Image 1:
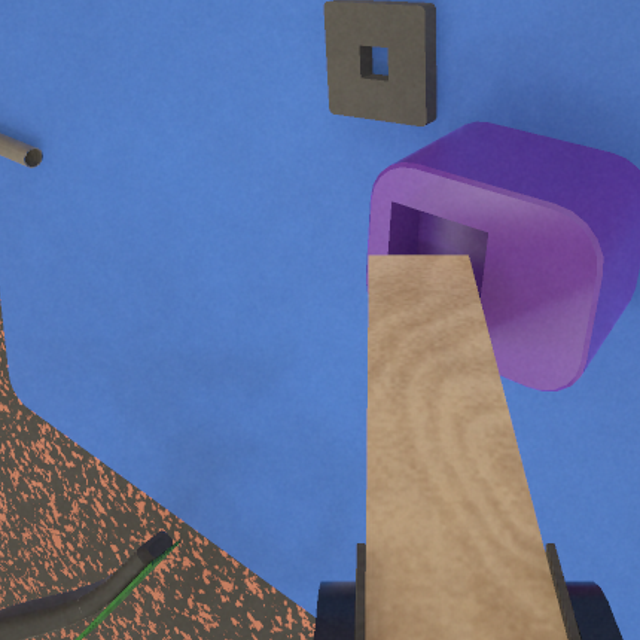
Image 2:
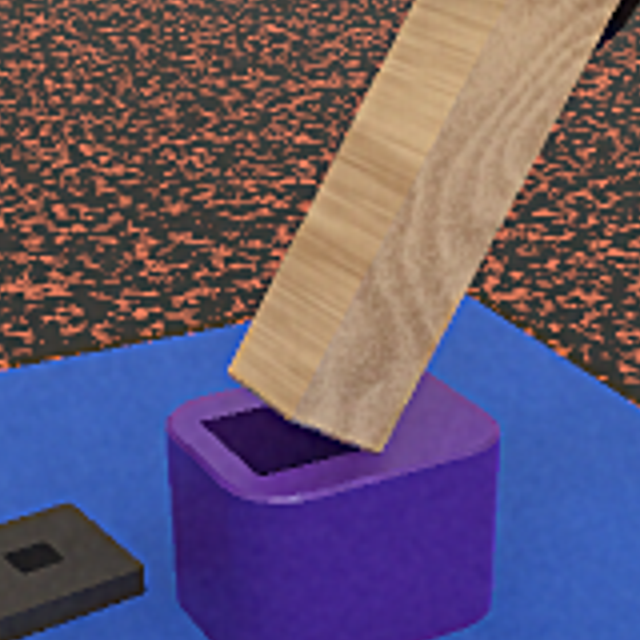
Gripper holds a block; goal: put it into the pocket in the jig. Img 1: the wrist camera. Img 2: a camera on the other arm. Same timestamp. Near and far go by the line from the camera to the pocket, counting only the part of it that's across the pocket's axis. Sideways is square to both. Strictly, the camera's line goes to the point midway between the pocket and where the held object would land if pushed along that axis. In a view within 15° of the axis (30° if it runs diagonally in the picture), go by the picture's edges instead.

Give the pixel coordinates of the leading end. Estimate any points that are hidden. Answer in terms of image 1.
(417, 297)

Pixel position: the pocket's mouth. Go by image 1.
(433, 264)

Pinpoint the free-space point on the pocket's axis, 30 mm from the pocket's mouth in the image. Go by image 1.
(356, 327)

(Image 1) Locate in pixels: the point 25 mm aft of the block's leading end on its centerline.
(425, 366)

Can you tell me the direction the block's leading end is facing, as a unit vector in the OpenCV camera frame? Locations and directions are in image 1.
[0.00, -0.33, 0.94]

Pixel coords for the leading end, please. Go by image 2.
(301, 416)

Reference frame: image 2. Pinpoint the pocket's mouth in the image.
(289, 433)

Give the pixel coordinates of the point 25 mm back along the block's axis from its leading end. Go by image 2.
(369, 285)

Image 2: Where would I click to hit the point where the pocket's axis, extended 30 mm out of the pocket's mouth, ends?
(285, 272)

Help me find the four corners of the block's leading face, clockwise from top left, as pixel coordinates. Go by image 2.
(231, 378), (312, 411), (372, 453), (290, 421)

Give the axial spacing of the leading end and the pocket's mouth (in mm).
6

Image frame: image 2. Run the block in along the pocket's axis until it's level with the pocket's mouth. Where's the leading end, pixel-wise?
(302, 446)

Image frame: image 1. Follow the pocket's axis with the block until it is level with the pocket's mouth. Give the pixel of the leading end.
(430, 285)

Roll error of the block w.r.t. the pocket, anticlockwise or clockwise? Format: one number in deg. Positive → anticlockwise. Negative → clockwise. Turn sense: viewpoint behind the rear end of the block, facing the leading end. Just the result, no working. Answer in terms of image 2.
4

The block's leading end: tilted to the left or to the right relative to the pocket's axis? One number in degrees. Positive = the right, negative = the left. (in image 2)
-28

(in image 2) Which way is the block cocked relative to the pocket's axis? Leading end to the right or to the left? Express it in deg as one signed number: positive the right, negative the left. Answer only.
-28

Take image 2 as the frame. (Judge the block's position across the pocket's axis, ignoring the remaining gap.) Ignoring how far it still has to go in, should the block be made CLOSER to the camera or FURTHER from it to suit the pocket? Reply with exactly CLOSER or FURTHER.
FURTHER

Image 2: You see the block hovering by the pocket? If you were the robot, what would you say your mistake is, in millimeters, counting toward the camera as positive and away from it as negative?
+5 mm

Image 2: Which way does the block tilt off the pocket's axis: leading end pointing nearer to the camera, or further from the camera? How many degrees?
18° nearer

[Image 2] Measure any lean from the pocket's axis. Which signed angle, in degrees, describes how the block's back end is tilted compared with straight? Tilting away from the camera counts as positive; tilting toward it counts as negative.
+18°
